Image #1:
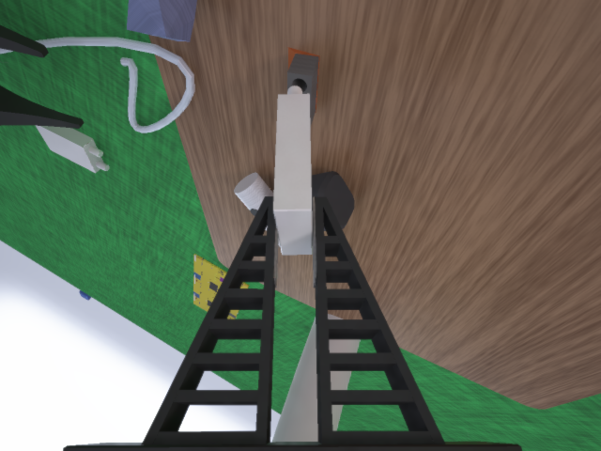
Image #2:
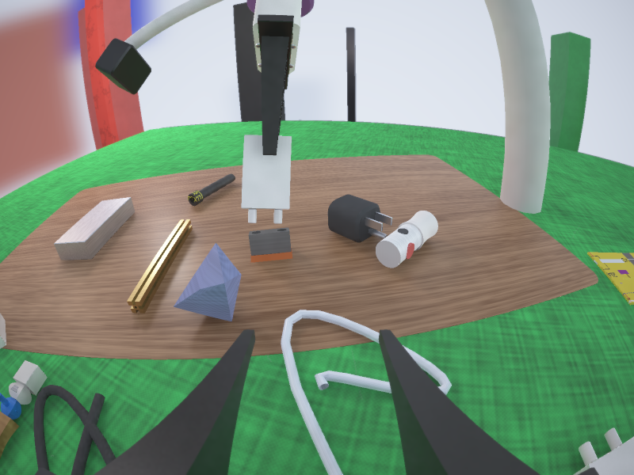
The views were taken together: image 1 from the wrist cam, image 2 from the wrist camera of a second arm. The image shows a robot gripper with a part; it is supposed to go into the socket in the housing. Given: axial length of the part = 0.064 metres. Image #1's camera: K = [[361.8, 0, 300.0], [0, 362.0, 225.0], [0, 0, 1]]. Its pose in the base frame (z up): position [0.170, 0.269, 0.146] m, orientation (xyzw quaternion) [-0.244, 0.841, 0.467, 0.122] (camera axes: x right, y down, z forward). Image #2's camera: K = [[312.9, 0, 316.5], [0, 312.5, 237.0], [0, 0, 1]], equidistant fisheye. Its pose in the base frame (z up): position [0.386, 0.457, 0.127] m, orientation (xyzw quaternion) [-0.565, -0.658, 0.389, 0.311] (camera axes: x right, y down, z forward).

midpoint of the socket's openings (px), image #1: (298, 104)
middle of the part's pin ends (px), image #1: (295, 107)
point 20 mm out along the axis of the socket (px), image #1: (288, 131)
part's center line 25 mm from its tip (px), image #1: (295, 151)
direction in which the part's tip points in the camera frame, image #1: [0.00, -0.87, 0.49]
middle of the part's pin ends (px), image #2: (265, 223)
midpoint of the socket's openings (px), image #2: (269, 231)
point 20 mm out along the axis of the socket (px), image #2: (266, 204)
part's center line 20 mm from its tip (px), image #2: (265, 196)
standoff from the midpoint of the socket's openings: 6.2 mm
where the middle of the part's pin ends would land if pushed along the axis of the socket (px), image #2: (266, 231)
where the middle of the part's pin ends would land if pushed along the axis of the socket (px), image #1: (298, 99)
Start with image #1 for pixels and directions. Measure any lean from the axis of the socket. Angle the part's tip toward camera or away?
away
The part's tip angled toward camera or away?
toward
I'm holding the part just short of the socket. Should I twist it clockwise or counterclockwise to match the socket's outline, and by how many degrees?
Clockwise, 3 degrees.
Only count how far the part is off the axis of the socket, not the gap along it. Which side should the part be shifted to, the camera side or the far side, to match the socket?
The far side, 2.2 mm.
